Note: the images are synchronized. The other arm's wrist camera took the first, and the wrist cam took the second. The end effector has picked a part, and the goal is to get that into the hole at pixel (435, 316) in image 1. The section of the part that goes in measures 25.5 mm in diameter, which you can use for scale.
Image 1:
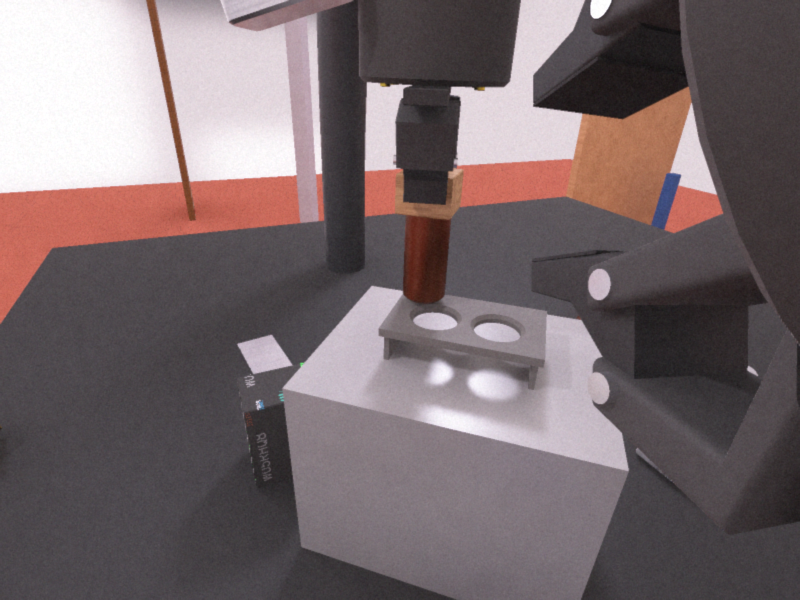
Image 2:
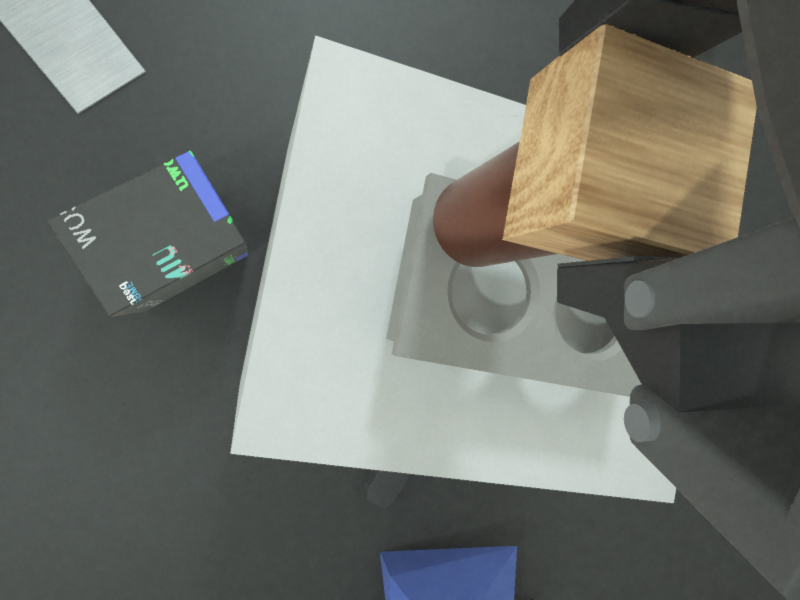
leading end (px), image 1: (423, 295)
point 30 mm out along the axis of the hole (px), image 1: (439, 267)
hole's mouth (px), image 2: (495, 291)
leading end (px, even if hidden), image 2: (472, 222)
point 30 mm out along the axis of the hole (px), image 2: (550, 291)
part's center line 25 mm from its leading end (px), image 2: (515, 206)
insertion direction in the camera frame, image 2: [-0.27, -0.01, 0.96]
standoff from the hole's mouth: 2.7 mm
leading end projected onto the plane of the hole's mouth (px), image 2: (469, 224)
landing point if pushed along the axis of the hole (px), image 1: (423, 299)
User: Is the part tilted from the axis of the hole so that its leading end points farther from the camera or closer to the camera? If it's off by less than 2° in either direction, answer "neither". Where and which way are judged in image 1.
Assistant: neither
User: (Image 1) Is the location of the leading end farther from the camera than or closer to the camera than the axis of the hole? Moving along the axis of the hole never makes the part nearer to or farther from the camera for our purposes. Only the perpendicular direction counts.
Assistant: farther
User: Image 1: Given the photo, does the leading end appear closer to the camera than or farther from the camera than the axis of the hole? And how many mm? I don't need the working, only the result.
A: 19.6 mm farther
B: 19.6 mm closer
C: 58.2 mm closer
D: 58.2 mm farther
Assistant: A
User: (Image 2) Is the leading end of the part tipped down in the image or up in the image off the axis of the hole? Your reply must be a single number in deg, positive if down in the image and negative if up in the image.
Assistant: 1
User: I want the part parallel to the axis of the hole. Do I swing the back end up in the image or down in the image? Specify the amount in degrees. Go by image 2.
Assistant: 1° down
